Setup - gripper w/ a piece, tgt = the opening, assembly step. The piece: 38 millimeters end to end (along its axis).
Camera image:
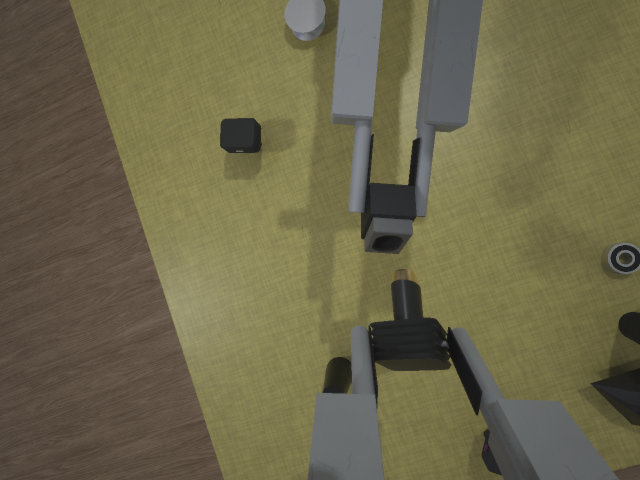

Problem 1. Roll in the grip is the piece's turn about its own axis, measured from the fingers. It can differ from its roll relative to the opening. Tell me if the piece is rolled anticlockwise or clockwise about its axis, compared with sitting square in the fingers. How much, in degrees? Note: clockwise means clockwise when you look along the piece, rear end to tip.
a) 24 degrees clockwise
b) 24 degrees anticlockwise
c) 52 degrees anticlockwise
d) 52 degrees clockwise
b
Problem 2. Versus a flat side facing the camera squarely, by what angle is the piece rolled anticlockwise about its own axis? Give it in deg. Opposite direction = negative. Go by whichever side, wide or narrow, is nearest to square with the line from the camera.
13
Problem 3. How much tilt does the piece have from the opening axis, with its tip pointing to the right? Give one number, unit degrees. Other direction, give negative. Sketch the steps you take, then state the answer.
Tip at (404, 275)
30 mm back along its center line: (411, 344)
If it were straight, that would be at (408, 344)
The difference has a component of 2.8 px to the right
At about 2.52 px/mm, that's 2.8 / 2.52 = 1.1 mm
Its rear end leans asin(1.1 / 30) = 2° that way, so its tip points to the left
Answer: -2
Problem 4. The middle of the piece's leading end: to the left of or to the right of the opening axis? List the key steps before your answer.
Tip at (404, 275), opening at (387, 244)
Gap along the axis ≈ 12.8 mm
Pushed straight in, it lands at (403, 249)
Its miss has a component of 16.2 px to the right
Scale that way ≈ 2.24 px/mm
Offset = 16.2 / 2.24 = 7.2 mm
Answer: right
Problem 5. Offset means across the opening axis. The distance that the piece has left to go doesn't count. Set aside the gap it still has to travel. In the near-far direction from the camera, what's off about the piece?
It's too far from the camera.
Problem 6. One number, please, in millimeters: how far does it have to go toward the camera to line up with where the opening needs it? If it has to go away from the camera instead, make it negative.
+6.7 mm
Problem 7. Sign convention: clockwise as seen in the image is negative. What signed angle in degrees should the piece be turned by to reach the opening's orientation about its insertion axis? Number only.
-30
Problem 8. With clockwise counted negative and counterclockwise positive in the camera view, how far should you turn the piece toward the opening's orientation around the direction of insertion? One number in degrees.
-30°
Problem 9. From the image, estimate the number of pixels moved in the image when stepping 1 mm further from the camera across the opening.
0.9
